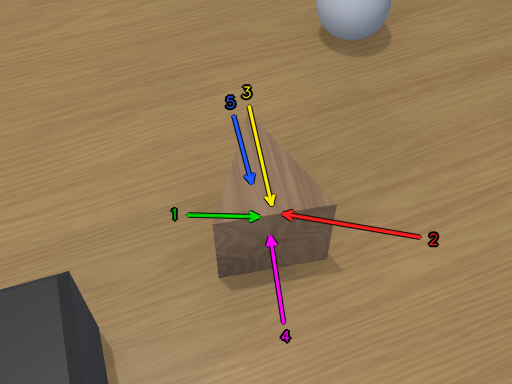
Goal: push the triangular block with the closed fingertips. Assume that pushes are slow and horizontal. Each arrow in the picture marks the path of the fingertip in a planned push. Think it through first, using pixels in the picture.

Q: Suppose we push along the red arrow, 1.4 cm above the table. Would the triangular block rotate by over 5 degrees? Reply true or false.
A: Center of mass: (265, 207)
Path: (419, 237) to (283, 213)
Looking along the push, its line passes 0.1 cm right of the center of mass.
The fingertip meets that side 47° from head-on, so it slides along it, and the force ends up left of the center of mass.
That turns it clockwise.
Answer: true
